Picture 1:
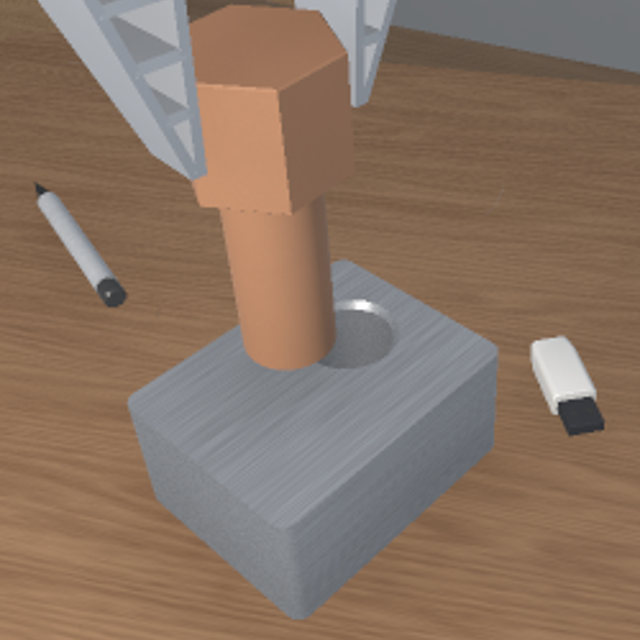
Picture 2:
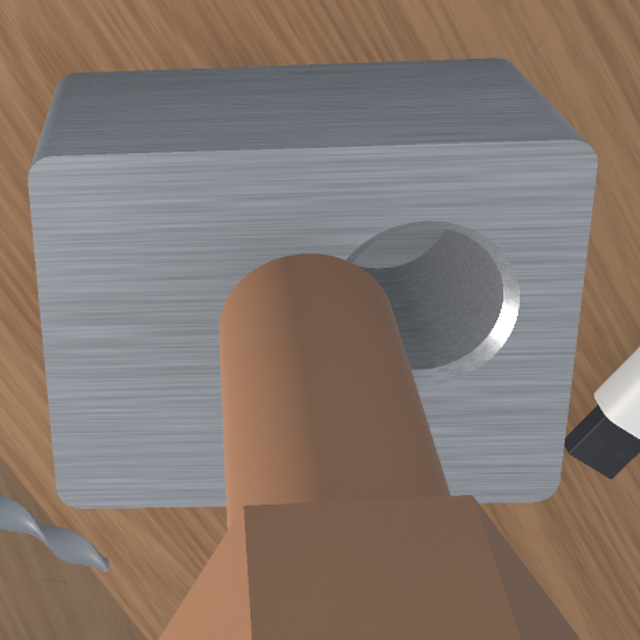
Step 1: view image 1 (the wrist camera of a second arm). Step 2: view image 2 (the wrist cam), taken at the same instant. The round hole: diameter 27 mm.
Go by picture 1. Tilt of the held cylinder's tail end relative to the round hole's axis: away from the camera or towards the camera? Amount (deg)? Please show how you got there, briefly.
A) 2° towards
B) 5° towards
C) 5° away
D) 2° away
If it were straight, the held cylinder would be seen about 48° from end-on
It's seen about 46° from end-on
Its tail end leans 48 - 46 = 2° towards the camera, so its tip points away from the camera
=> A
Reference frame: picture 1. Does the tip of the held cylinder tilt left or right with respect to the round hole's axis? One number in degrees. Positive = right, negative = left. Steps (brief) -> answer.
Tip at (290, 336)
50 mm back along its center line: (271, 194)
If it were straight, that would be at (269, 191)
The difference has a component of 1.7 px right
At about 3.98 px/mm, that's 1.7 / 3.98 = 0.4 mm
Its tail end leans asin(0.4 / 50) = 0° that way
=> 0
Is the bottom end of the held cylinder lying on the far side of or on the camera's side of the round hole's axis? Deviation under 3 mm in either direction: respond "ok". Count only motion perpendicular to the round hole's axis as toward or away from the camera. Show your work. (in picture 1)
Picture 1: tip at (290, 336), round hole at (349, 333)
Picture 2: tip at (306, 329), round hole at (422, 306)
Let g be the gap along the axis, d the offset away from picture 1's camera, and s the offset to the right in picture 1
s ≈ -17.4 mm
In picture 1 it looks 0.5 mm out along the axis: 0.74 g + 0.67 d + 0.03 s = 0.5
In picture 2 it looks -2.7 mm out along the axis: 0.54 g - 0.41 d + 0.74 s = -2.7
Solving: g = 10.9 mm, d = -10.5 mm
=> Camera's side
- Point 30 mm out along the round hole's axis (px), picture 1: (342, 255)
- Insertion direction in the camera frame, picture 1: [0.02, 0.76, 0.65]
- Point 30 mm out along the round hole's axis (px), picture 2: (468, 417)
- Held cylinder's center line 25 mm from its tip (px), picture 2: (324, 433)
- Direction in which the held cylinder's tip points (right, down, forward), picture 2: [0.05, -0.40, 0.91]
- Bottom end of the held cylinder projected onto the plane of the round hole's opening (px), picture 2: (298, 294)
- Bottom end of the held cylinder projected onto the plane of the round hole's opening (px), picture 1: (293, 363)
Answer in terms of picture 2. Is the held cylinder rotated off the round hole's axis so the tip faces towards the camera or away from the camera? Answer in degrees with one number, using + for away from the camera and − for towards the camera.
-1
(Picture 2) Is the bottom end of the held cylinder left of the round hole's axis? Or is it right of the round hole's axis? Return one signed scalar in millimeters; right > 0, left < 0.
-18.5
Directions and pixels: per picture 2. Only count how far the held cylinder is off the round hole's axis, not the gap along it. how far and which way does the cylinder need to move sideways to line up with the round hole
18.5 mm right
